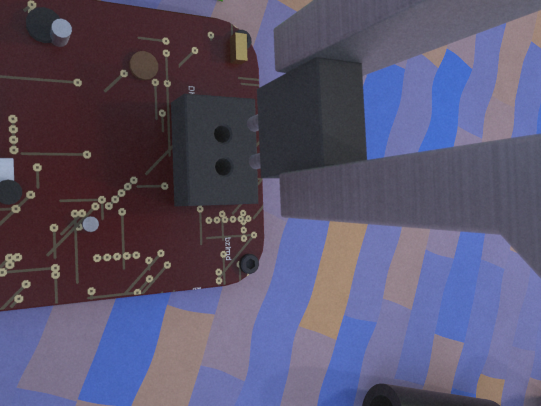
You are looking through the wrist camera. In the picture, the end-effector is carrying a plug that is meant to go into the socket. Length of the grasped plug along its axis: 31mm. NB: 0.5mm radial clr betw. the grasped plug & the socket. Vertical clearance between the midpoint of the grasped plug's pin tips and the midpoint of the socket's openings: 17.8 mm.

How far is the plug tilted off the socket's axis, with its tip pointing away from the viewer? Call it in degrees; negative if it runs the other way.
-2
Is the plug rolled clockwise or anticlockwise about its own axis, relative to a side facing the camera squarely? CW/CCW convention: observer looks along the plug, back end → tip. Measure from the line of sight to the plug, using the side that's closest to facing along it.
Clockwise
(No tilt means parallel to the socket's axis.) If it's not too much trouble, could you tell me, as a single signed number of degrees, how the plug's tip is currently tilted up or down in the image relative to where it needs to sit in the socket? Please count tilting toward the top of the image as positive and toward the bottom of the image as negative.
-2°
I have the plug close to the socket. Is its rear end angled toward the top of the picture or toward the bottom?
Top
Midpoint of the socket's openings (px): [223, 150]
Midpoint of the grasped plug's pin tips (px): [254, 143]
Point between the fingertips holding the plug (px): [317, 124]
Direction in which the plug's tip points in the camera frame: [-0.48, 0.05, 0.88]
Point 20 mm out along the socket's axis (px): [259, 139]
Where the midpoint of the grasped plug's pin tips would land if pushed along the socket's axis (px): [222, 151]
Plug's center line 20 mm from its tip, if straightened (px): [303, 129]
